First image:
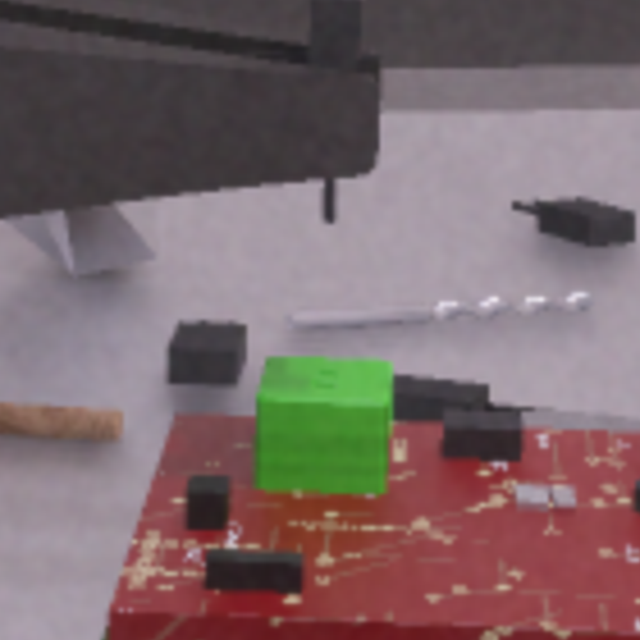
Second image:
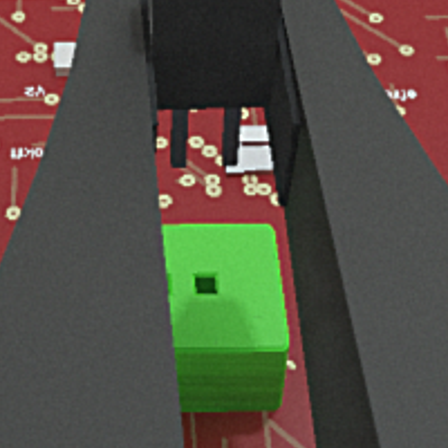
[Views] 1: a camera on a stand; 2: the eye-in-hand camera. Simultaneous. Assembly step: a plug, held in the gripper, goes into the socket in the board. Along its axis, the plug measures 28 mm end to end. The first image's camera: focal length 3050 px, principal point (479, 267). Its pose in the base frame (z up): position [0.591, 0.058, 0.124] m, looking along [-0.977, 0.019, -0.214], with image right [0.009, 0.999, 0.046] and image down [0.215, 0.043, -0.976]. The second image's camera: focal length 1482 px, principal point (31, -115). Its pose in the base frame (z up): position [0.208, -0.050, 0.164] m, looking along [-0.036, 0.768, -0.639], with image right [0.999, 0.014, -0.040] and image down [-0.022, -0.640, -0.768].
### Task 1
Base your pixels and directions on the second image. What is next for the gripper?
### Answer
Move the plug 1.6 mm left. Then guide it straight in.

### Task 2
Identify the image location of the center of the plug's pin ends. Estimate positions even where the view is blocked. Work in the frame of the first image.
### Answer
(329, 217)

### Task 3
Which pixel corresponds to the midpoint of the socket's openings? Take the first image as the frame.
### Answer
(326, 377)

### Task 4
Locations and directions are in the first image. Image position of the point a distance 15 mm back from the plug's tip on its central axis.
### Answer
(333, 98)

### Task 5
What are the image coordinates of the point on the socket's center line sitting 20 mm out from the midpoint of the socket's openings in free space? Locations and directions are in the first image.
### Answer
(331, 222)

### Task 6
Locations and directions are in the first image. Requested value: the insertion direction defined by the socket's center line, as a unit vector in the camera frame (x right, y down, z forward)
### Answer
[-0.05, 0.98, 0.21]

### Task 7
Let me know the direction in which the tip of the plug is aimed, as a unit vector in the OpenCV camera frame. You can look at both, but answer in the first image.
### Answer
[-0.05, 0.98, 0.21]

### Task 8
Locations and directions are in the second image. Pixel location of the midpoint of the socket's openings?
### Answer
(182, 284)

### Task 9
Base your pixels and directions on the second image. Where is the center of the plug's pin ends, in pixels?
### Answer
(203, 161)

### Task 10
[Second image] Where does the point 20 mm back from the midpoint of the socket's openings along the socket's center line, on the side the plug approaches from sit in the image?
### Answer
(187, 165)

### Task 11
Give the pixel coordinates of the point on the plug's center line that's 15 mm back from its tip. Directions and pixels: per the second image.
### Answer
(209, 56)

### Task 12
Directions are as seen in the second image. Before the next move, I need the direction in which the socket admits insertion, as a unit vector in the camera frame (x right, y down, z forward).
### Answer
[0.04, 0.77, 0.64]

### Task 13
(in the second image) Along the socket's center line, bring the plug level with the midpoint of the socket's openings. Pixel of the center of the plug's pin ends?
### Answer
(197, 286)

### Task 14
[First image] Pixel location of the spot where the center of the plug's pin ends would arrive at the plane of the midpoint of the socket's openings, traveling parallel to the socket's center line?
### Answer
(323, 380)
